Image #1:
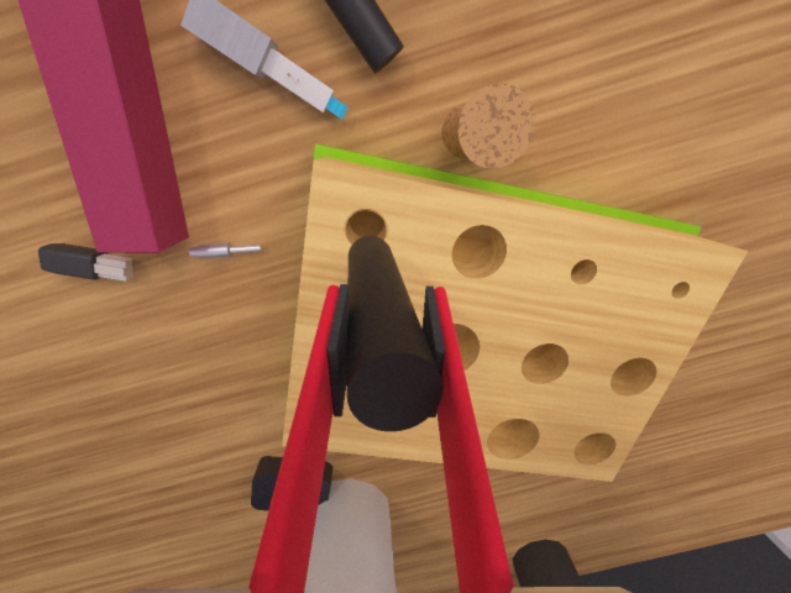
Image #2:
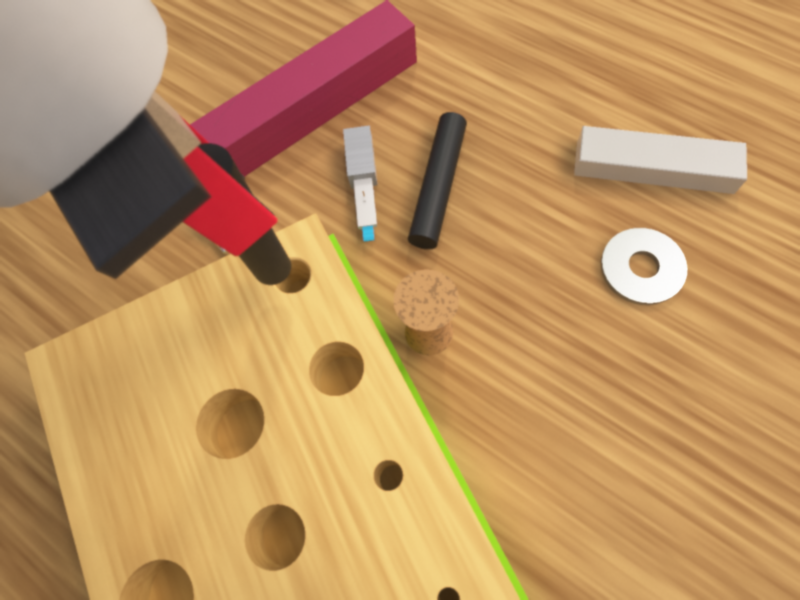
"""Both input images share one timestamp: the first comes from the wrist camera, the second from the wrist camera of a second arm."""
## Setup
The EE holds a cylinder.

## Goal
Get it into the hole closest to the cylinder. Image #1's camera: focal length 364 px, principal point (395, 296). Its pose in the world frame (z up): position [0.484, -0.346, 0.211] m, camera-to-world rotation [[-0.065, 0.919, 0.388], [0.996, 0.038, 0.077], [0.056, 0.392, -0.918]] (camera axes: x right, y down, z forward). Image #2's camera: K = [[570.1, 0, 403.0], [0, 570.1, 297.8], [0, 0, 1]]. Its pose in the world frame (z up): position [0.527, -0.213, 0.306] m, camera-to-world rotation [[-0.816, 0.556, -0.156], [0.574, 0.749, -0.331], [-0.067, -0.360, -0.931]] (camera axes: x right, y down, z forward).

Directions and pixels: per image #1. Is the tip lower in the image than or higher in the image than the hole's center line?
lower
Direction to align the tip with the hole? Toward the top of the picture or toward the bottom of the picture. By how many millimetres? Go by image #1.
up, 6 mm
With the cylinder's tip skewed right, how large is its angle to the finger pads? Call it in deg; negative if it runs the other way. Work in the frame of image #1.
-6
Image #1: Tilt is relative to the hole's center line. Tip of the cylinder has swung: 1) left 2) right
1
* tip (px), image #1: (370, 257)
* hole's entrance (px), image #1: (365, 231)
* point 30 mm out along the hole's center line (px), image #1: (364, 249)
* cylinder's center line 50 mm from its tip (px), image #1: (380, 310)
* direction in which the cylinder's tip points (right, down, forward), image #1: [-0.12, -0.39, 0.91]
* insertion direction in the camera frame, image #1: [-0.06, -0.39, 0.92]
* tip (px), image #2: (272, 267)
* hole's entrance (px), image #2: (291, 275)
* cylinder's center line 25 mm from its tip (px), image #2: (257, 245)
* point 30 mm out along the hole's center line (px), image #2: (274, 249)
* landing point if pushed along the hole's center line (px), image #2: (284, 285)
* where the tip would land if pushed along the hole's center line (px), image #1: (370, 243)
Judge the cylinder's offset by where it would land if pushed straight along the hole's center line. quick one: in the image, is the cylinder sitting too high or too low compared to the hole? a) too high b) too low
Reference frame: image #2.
b
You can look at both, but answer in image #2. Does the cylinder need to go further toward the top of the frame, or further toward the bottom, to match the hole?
Further toward the top
